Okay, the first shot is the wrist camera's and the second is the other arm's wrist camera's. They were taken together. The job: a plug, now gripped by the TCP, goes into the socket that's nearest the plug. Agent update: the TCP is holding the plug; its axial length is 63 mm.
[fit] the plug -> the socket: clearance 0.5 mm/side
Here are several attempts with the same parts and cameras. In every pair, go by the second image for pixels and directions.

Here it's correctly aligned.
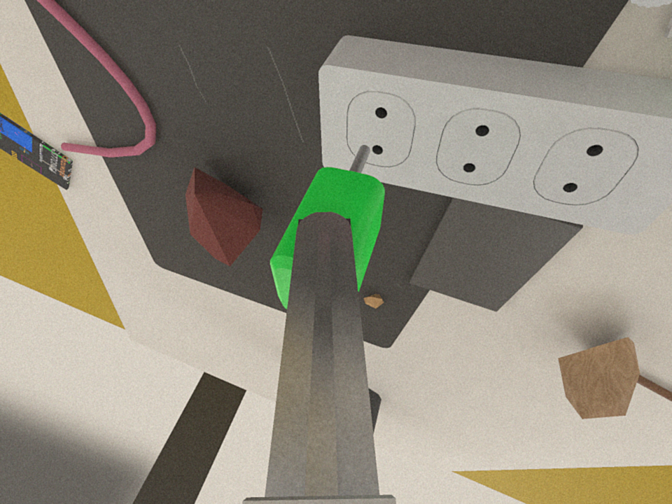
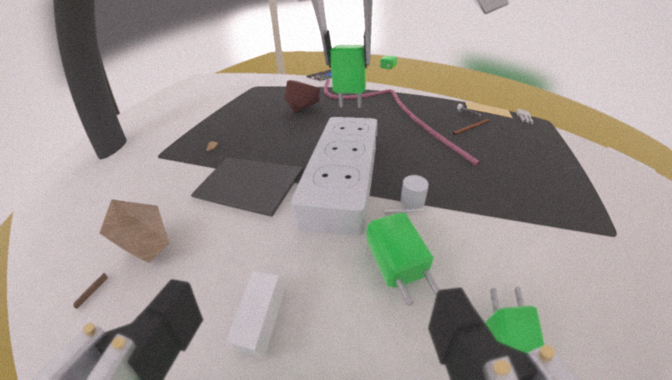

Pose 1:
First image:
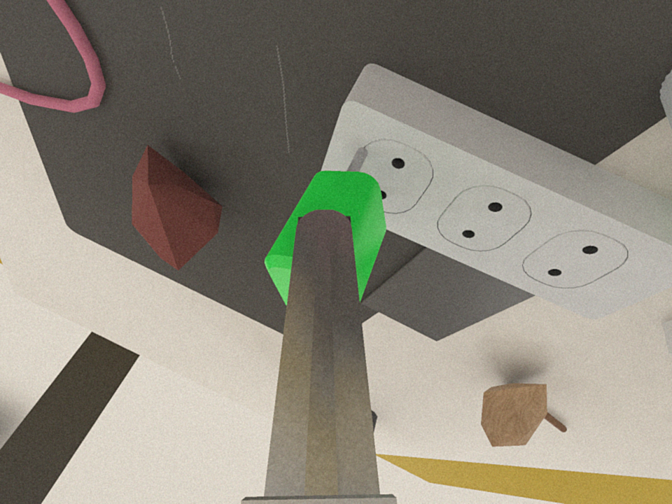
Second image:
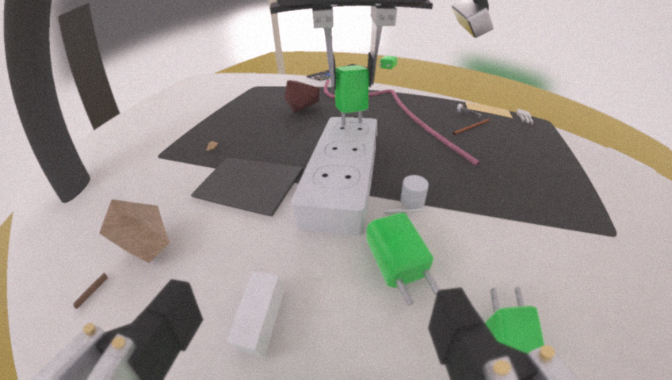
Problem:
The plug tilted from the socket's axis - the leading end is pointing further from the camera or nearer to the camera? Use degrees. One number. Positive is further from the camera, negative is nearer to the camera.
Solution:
-2
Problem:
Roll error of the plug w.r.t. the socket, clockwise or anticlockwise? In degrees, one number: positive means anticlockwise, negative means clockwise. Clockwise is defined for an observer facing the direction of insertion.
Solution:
29
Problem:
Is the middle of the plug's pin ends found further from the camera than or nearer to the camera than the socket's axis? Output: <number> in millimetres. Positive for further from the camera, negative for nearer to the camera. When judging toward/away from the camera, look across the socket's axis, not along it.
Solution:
9.7
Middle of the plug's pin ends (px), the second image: (351, 124)
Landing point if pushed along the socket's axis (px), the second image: (351, 124)
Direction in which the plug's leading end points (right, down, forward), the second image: [0.02, 0.78, 0.62]
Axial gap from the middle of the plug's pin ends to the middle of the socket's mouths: 0.5 mm

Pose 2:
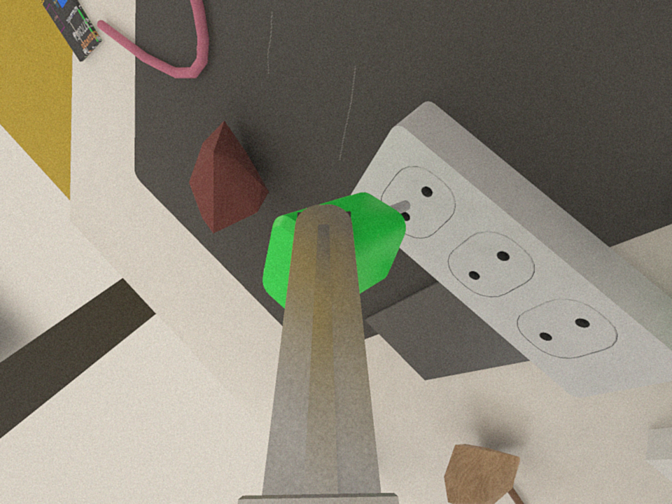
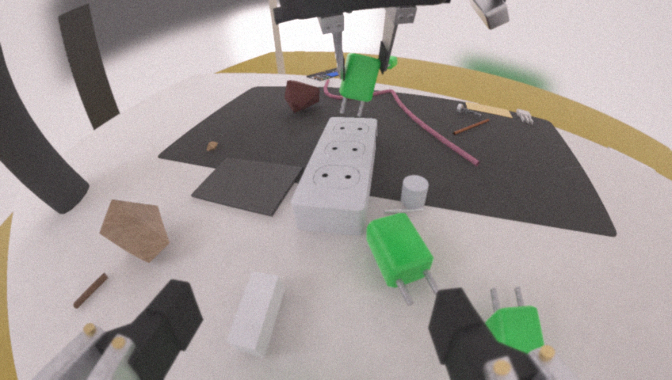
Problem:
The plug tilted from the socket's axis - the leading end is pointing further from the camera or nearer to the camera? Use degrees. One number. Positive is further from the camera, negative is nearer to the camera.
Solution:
-12
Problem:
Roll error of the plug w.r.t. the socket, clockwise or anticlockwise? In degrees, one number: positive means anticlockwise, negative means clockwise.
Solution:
19
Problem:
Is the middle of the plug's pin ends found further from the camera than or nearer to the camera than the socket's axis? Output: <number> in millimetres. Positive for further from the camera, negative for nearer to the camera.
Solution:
0.0
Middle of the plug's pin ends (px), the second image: (350, 114)
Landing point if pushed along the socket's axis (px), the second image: (350, 128)
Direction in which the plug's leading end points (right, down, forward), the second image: [-0.22, 0.86, 0.47]
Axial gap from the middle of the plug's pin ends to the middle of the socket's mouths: 16.3 mm

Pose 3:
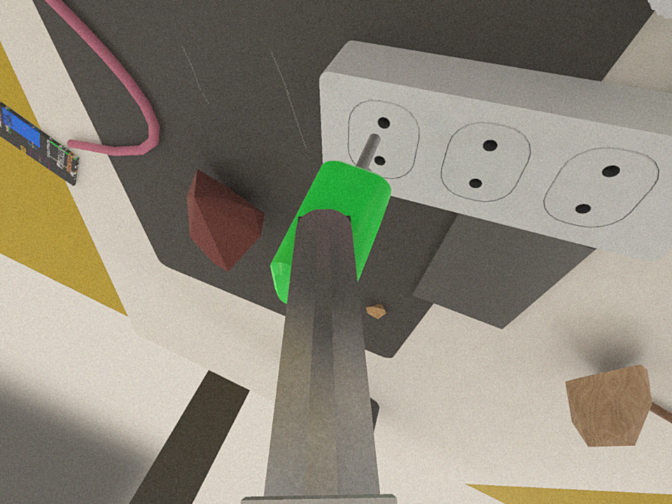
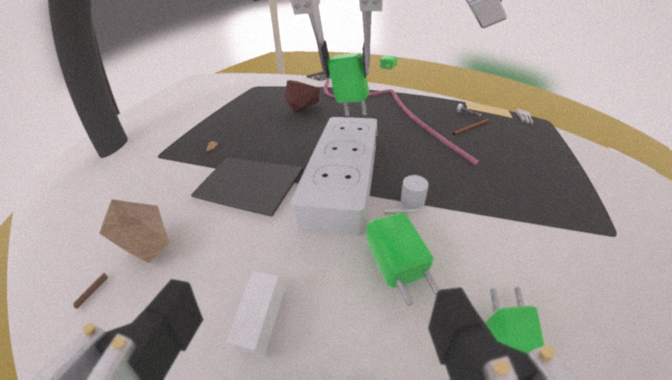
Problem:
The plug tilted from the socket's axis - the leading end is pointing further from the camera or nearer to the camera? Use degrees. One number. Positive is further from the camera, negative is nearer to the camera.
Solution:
-2
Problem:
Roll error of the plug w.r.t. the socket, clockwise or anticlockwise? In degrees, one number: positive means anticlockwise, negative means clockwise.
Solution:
-8
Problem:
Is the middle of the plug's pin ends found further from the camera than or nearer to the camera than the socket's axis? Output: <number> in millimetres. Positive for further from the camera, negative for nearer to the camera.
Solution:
-1.0
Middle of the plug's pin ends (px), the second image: (356, 115)
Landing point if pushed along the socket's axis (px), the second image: (356, 128)
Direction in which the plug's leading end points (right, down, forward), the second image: [0.19, 0.77, 0.61]
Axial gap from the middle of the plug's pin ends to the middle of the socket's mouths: 16.3 mm
